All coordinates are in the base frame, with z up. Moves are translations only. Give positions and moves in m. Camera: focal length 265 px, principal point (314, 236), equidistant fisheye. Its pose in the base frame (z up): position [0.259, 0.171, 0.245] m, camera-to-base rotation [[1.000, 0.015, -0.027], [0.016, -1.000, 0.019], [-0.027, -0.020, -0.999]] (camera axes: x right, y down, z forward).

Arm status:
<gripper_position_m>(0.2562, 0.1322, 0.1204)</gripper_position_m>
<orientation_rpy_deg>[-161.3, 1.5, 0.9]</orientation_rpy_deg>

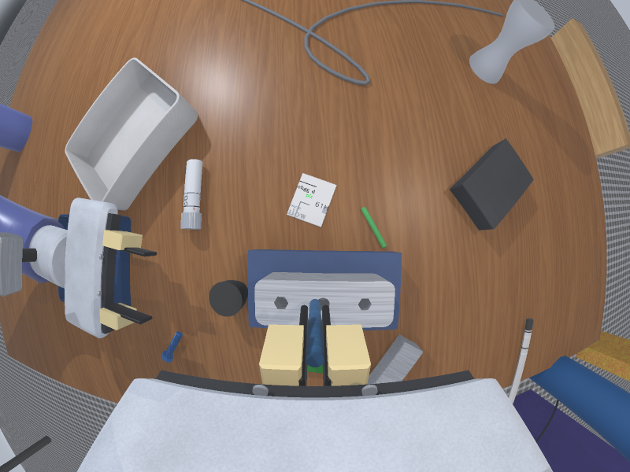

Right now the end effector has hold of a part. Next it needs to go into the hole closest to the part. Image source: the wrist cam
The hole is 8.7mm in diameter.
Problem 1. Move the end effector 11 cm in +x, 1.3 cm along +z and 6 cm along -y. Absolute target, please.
(0.3662, 0.0722, 0.1334)
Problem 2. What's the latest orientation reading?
[-161.3, 1.5, 0.9]
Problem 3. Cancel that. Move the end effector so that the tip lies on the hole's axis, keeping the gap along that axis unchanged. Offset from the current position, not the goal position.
(0.0050, -0.0023, 0.0000)
